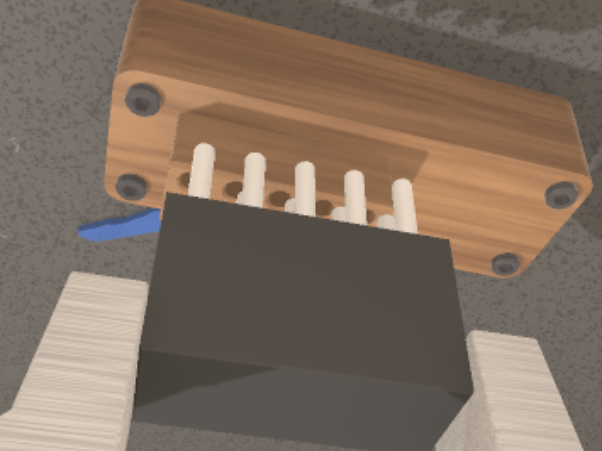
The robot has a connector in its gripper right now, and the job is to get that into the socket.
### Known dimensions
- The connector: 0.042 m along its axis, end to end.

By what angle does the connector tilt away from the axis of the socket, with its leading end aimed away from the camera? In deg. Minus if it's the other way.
4

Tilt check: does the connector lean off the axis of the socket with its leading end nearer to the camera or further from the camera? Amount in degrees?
4° further
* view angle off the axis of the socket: 48°
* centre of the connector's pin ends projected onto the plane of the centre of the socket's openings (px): [300, 157]
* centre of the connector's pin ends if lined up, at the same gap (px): [272, 244]

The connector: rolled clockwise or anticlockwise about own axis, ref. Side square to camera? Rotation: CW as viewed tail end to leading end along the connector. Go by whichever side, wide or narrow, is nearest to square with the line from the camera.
clockwise

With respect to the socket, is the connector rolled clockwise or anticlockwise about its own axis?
anticlockwise

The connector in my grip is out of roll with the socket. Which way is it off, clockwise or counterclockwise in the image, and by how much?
Counterclockwise, by 3°.
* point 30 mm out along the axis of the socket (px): [265, 354]
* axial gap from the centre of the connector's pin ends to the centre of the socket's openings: 7.0 mm
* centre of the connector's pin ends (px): [299, 187]
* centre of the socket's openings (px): [274, 215]
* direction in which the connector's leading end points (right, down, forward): [0.02, -0.77, 0.63]

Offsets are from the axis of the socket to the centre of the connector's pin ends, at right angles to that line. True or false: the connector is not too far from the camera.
True

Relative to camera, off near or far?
Near
